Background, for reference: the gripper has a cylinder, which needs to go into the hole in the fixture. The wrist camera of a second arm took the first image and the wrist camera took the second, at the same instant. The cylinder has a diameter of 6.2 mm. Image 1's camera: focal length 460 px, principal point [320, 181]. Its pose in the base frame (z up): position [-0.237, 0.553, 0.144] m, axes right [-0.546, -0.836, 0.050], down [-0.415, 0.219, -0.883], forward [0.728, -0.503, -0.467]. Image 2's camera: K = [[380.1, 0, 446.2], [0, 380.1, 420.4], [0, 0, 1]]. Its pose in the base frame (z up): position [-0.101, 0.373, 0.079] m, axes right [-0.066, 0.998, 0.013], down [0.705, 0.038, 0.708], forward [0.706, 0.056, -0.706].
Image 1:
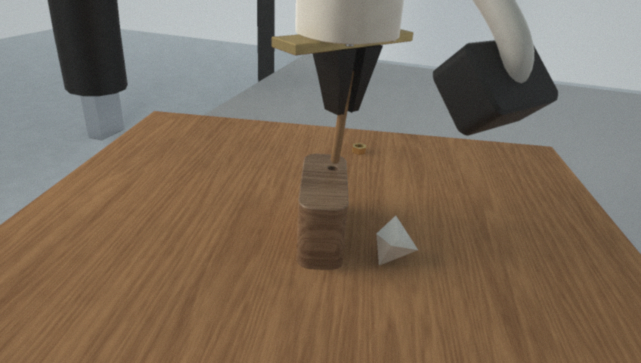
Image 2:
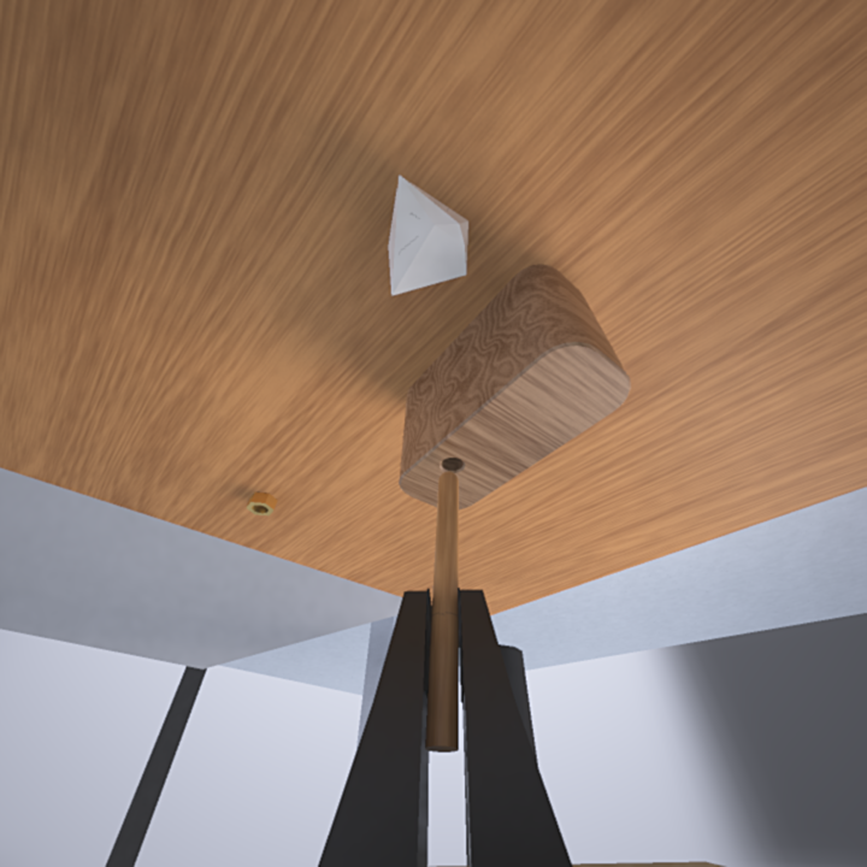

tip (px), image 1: [334, 163]
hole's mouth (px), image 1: [332, 167]
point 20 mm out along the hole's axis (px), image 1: [334, 141]
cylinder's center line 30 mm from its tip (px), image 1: [340, 123]
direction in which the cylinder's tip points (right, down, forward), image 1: [-0.12, 0.86, 0.50]
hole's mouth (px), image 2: [452, 465]
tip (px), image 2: [448, 474]
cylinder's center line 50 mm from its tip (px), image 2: [444, 649]
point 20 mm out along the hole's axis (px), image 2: [453, 521]
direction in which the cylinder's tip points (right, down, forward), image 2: [0.02, -0.65, 0.76]
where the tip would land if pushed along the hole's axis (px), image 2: [448, 465]
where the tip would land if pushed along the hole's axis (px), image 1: [334, 167]

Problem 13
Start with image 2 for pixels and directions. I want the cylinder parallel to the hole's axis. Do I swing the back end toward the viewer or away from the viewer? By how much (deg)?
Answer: away, 4°

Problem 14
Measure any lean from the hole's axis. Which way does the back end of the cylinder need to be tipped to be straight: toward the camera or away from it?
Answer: The back end needs to be tipped away from the camera.

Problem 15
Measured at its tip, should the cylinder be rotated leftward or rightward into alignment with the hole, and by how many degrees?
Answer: Leftward, 2°

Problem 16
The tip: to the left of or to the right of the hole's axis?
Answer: left

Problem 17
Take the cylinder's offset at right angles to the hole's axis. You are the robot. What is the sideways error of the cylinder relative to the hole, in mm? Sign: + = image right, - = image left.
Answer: -1.2 mm
